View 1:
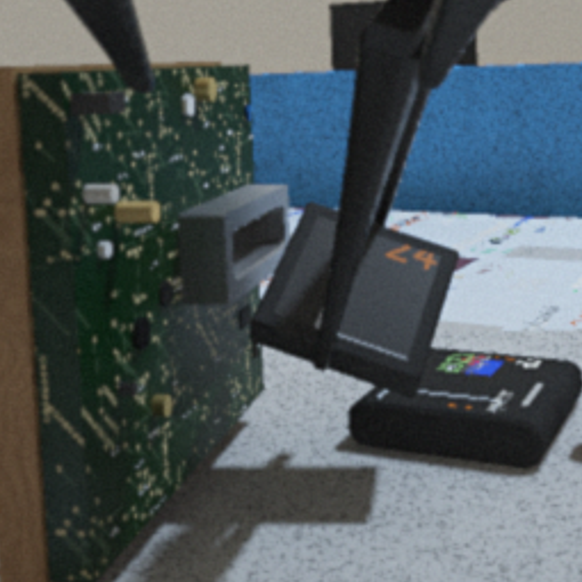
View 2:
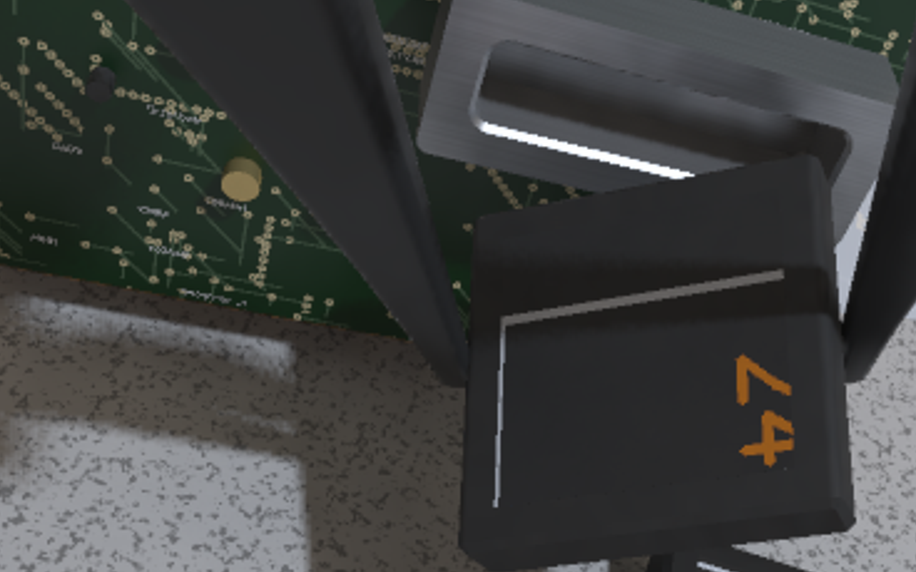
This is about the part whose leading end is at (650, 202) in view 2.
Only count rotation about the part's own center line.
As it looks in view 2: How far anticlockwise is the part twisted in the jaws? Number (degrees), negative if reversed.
17.7
